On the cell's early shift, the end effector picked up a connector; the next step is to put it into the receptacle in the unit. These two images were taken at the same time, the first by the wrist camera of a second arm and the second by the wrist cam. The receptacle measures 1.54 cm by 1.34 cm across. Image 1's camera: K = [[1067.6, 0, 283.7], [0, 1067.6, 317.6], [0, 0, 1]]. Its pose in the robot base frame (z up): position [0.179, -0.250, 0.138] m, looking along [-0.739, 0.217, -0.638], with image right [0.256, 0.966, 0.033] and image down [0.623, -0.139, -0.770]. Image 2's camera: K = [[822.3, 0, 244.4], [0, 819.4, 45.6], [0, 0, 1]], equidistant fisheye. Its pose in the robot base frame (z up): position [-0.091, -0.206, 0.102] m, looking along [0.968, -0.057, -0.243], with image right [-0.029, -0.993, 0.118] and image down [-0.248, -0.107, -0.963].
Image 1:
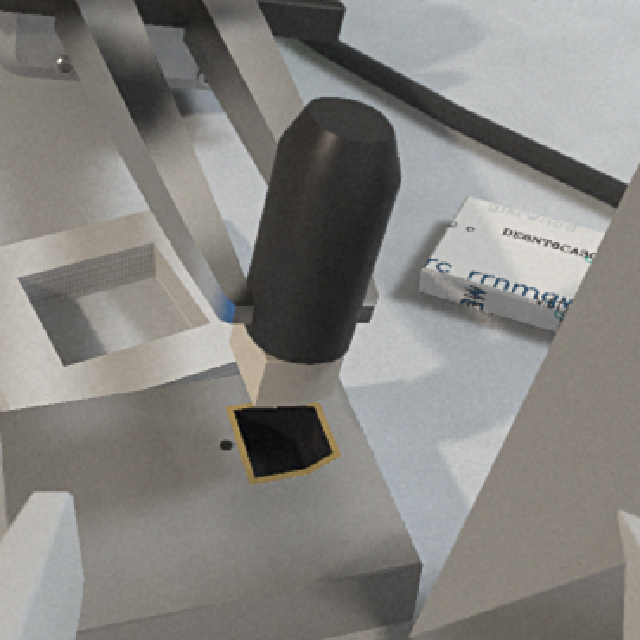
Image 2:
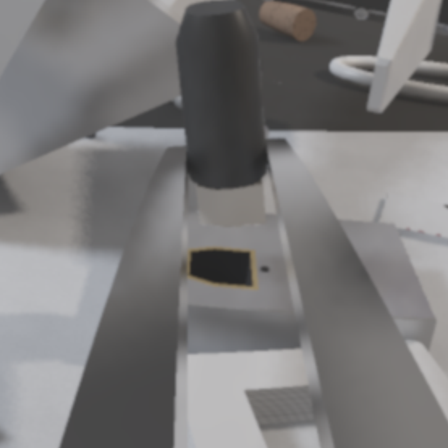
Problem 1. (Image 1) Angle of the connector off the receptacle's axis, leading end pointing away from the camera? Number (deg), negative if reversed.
-4

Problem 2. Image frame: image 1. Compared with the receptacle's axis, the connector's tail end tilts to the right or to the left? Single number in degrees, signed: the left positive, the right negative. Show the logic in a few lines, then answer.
Leading end at [281, 374]
30 mm back along its center line: [327, 206]
If it were straight, that would be at [288, 210]
The difference has a component of 38.5 px to the right
At about 7.36 px/mm, that's 38.5 / 7.36 = 5.2 mm
Its tail end leans asin(5.2 / 30) = 10° that way, so its leading end points to the left
Final answer: -10

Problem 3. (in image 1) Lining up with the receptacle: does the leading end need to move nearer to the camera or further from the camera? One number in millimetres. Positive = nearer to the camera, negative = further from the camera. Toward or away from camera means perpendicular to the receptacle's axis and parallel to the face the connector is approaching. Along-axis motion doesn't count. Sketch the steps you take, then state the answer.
Image 1: leading end at [281, 374], receptacle at [284, 436]
Image 2: leading end at [231, 210], receptacle at [220, 266]
Let g be the gap along the axis, d the offset away from image 1's camera, and s the offset to the right in image 1
s ≈ -0.8 mm
In image 1 it looks 9.4 mm out along the axis: 0.7 g + 0.72 d = 9.4
In image 2 it looks 11.9 mm out along the axis: 0.87 g - 0.48 d + 0.11 s = 11.9
Solving: g = 13.7 mm, d = -0.2 mm
Final answer: -0.2

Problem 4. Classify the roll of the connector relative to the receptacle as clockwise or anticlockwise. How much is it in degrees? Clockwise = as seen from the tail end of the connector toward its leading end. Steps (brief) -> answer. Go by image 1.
Across its leading end, its midline runs from [240, 375] to [321, 373]
Matched to the receptacle, that would run from [240, 374] to [321, 373]
So it's rolled about 1° anticlockwise
Final answer: Anticlockwise, 1°
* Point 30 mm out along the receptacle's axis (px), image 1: [290, 290]
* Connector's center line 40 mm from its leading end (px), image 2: [215, 23]
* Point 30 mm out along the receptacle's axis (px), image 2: [236, 137]
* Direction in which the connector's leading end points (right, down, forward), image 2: [0.07, 0.96, 0.27]
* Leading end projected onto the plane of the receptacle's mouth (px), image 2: [224, 266]
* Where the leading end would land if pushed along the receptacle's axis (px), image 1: [279, 436]

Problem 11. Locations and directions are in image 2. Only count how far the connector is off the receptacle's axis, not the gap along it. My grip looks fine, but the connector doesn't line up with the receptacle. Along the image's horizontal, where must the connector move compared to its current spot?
To the left of it.

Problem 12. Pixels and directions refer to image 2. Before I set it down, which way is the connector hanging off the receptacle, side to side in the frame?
Right
